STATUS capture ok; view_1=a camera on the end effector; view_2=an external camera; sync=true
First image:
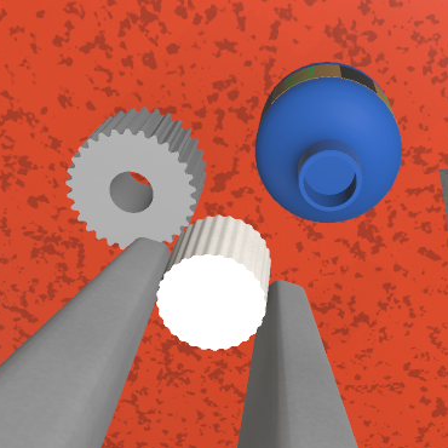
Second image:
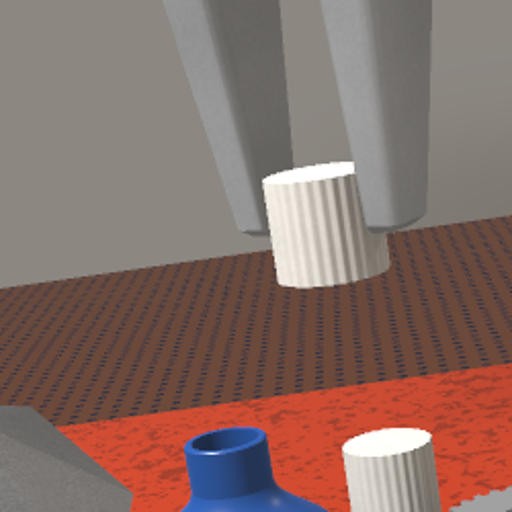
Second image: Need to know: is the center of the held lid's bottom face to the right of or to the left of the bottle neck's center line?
Right
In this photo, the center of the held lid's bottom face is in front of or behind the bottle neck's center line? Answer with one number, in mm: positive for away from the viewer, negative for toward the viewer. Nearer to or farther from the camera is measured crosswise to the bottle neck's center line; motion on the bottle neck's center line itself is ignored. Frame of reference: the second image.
0.2
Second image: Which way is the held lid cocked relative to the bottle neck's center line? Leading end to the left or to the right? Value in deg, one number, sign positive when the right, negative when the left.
0.0
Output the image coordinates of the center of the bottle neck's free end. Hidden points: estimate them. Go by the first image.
(330, 182)
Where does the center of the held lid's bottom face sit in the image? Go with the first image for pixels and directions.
(221, 260)
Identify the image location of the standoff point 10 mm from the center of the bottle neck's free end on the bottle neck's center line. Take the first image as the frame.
(331, 196)
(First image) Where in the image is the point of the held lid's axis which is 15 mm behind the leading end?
(213, 293)
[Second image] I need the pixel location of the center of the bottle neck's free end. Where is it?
(224, 439)
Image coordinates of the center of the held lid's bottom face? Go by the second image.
(334, 273)
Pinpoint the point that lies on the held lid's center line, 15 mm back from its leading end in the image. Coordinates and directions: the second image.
(322, 194)
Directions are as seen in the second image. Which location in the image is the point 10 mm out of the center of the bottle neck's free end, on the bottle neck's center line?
(216, 389)
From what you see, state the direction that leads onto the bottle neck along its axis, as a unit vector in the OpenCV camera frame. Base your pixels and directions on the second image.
[0.14, 0.96, 0.23]
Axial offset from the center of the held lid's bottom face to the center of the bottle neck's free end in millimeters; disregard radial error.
28.3 mm
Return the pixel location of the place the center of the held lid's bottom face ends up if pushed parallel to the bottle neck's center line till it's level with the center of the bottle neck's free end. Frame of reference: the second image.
(355, 418)
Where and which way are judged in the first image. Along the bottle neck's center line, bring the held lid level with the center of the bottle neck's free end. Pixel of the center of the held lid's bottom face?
(234, 211)
